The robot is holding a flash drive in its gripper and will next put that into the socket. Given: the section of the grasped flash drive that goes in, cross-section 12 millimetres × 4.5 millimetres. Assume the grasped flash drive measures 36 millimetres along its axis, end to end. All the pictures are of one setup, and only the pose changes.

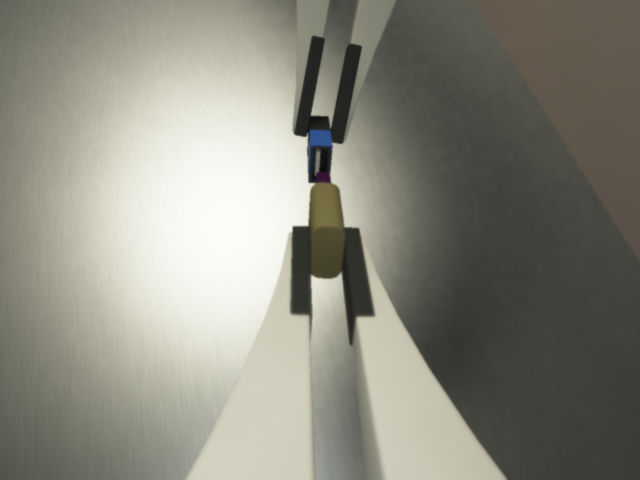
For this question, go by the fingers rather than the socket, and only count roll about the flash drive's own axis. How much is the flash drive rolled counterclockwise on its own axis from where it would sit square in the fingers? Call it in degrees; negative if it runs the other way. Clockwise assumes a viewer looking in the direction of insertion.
0
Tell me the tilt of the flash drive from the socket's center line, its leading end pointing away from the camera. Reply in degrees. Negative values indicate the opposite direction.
0

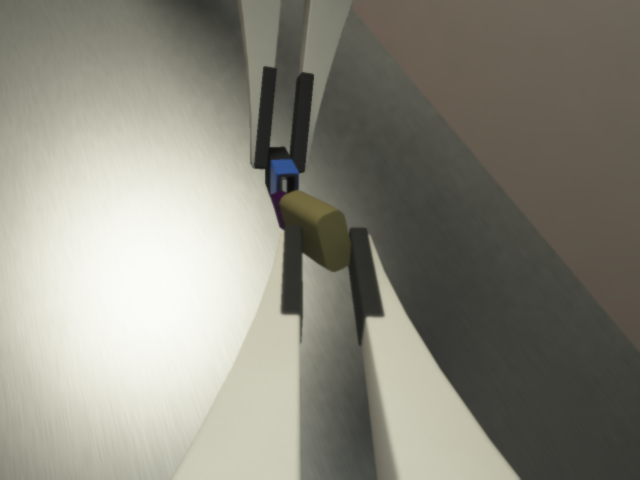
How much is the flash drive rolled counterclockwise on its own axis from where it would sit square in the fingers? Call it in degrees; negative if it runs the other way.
18
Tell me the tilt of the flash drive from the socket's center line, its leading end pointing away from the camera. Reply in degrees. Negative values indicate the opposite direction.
3

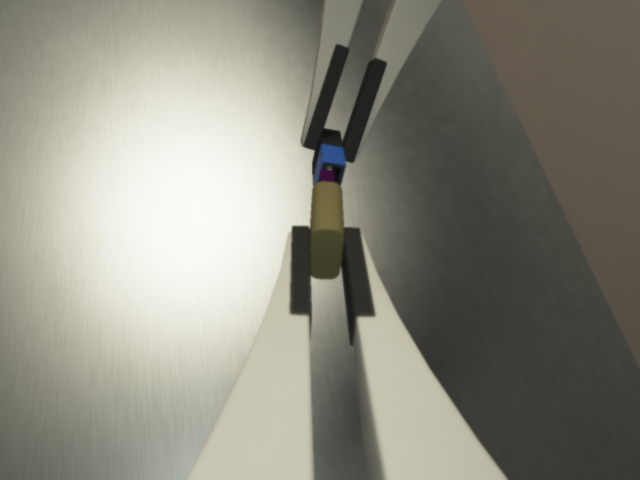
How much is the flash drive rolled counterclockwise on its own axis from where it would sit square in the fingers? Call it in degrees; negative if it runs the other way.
0
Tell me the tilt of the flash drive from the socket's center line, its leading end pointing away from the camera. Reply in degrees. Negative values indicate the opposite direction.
-2

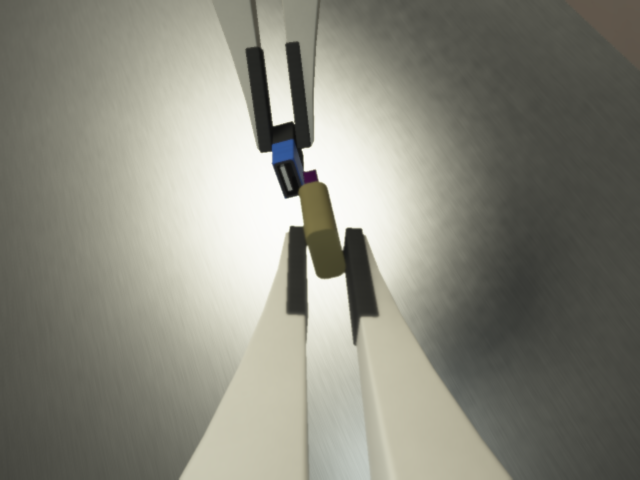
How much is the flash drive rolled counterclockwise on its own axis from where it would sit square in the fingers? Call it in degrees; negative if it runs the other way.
15
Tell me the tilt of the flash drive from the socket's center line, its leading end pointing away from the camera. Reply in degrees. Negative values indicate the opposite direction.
1

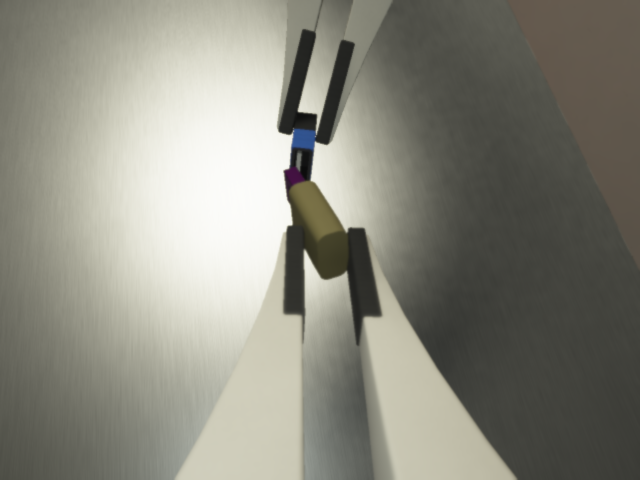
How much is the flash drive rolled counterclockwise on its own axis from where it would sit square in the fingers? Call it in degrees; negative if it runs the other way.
7
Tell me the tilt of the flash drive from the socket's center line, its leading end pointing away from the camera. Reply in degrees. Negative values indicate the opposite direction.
-1

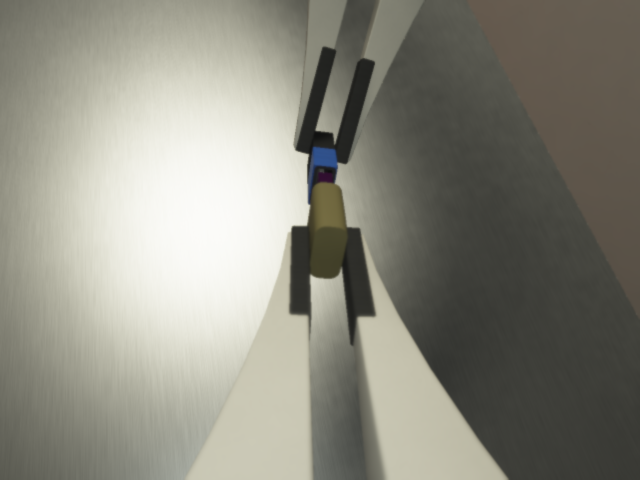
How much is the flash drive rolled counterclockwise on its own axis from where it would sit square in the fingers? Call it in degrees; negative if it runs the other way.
-5
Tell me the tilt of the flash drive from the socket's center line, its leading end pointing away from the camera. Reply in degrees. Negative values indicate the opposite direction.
0

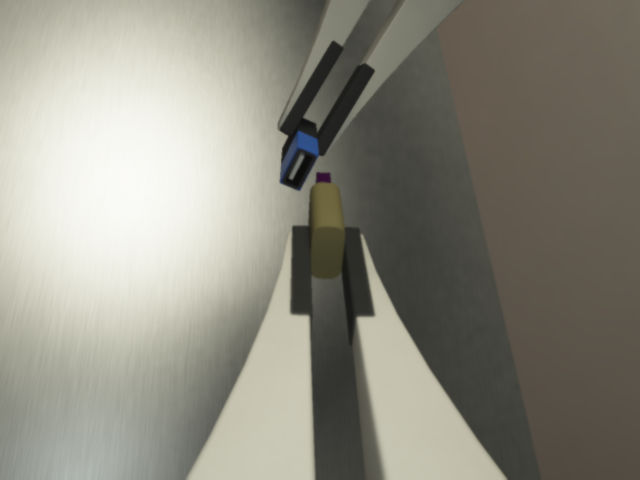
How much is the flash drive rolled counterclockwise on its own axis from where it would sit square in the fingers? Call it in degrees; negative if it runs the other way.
0
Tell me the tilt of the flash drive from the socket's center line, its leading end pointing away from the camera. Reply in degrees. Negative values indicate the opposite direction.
0

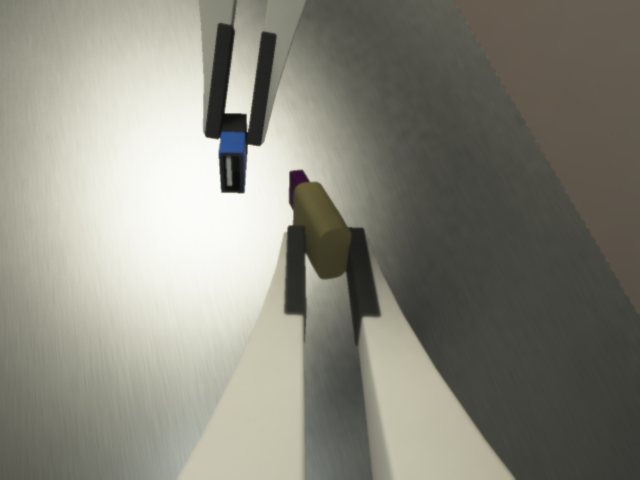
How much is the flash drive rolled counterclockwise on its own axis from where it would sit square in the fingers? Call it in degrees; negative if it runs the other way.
0
